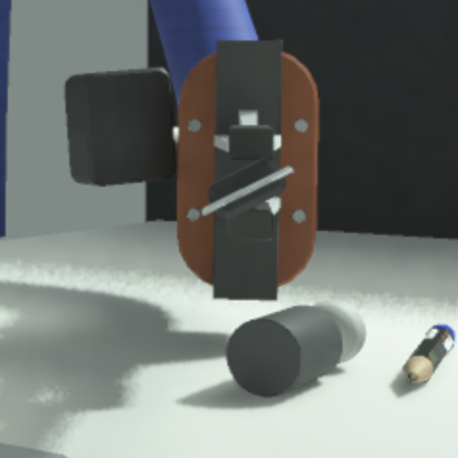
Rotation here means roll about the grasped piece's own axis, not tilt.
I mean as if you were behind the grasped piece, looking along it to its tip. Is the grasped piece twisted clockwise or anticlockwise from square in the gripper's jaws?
clockwise

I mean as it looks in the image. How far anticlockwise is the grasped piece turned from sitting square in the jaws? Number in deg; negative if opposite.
+28

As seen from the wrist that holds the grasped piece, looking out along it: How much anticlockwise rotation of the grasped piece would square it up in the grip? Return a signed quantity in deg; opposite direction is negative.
+28
